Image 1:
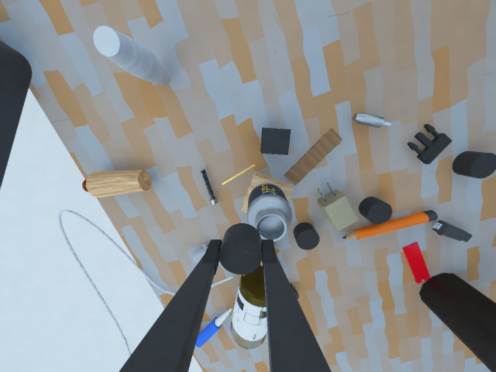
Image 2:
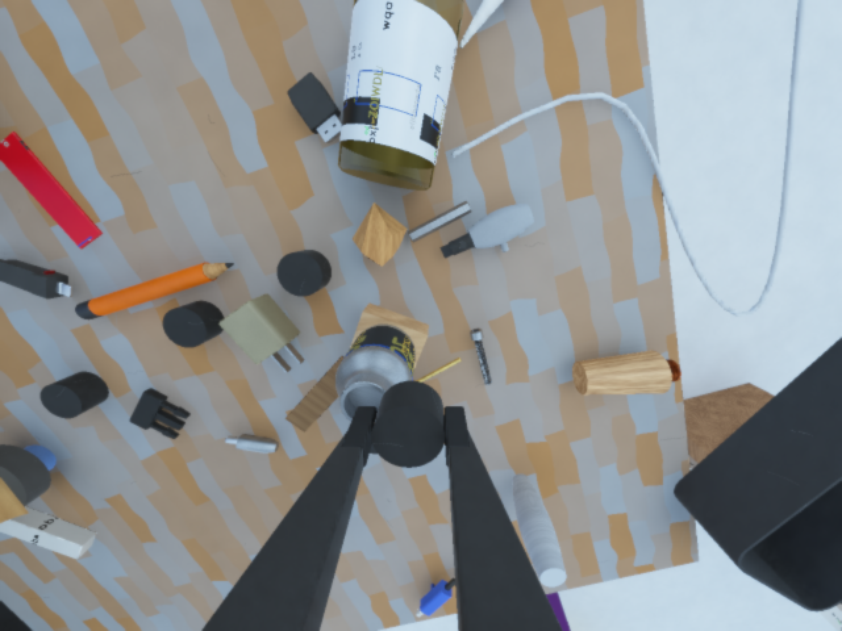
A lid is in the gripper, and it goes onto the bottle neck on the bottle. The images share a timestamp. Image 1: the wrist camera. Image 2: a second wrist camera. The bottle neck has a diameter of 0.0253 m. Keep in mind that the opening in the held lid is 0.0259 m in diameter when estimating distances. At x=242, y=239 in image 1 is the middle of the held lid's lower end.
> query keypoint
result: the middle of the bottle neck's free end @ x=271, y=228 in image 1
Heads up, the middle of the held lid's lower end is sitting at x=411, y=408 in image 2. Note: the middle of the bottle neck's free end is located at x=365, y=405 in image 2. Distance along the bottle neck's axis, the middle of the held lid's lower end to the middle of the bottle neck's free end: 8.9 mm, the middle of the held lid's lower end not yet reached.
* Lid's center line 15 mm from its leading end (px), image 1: x=240, y=252
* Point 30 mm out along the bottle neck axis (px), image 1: x=276, y=253
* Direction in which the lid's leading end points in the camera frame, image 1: [0.00, -0.28, 0.96]
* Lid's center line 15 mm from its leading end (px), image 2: x=409, y=430
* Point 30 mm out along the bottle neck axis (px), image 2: x=348, y=450
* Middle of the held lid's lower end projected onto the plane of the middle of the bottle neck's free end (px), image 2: x=412, y=397
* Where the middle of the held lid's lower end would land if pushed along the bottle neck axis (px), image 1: x=243, y=233

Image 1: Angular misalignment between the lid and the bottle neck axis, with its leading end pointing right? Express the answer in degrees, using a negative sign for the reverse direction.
0.1

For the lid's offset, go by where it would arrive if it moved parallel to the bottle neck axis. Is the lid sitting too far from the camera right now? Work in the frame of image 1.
Yes

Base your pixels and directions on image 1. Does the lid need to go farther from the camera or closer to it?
Closer to the camera, by 3.6 mm.

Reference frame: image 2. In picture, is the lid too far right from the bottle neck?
Yes

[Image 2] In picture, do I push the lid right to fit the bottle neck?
No
